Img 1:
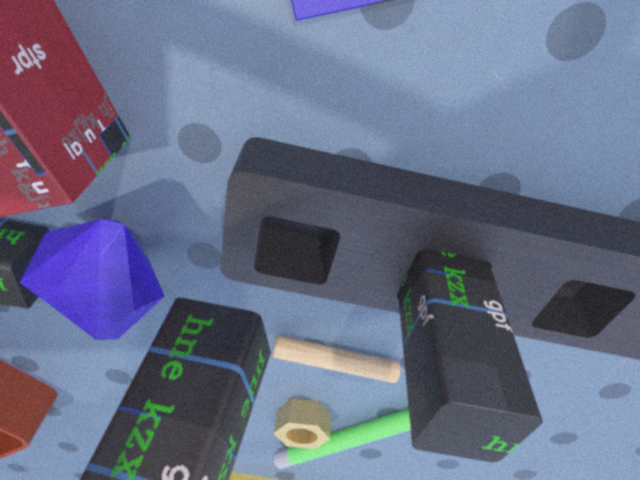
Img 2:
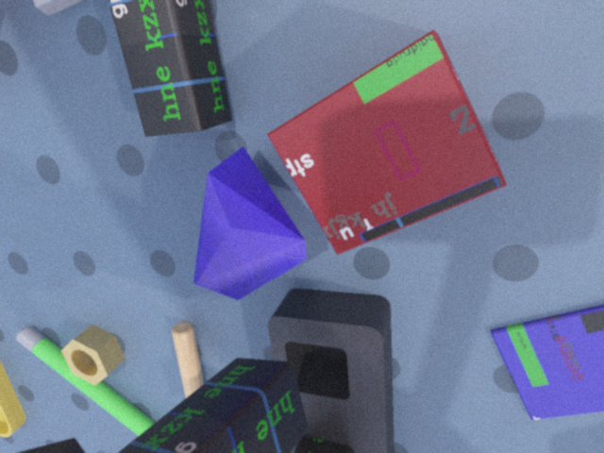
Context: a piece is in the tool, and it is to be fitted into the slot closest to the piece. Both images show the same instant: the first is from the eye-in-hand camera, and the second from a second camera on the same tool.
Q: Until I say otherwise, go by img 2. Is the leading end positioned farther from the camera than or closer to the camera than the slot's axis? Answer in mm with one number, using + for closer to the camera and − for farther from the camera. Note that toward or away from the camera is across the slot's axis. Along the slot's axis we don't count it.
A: 11.2
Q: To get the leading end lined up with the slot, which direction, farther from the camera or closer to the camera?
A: farther
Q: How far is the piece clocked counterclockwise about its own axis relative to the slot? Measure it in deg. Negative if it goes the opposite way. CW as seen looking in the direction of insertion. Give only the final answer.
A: 12
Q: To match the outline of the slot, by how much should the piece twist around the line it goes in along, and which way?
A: Clockwise, 12°.
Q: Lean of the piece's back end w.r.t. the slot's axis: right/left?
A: left
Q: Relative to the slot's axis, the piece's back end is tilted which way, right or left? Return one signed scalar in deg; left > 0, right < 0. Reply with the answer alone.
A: 13
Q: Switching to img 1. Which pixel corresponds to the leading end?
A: (225, 327)
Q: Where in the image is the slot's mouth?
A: (295, 252)
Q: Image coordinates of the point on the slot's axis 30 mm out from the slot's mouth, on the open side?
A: (282, 329)
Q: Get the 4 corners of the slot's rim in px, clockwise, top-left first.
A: (261, 214), (342, 231), (325, 286), (252, 272)
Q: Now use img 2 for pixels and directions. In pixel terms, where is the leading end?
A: (270, 393)
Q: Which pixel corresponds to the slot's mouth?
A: (317, 371)
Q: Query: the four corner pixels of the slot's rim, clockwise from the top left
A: (283, 340), (346, 349), (350, 401), (290, 390)
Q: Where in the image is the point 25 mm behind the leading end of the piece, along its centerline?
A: (214, 449)
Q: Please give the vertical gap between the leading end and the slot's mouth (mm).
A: 28.5 mm
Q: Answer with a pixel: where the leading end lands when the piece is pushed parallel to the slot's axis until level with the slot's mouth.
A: (299, 336)
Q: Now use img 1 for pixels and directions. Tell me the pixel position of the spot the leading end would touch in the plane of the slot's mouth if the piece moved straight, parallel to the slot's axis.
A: (246, 255)
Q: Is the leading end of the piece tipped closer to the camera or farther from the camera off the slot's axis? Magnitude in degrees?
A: closer, 12°
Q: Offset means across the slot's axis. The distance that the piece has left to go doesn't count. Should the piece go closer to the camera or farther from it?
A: Closer
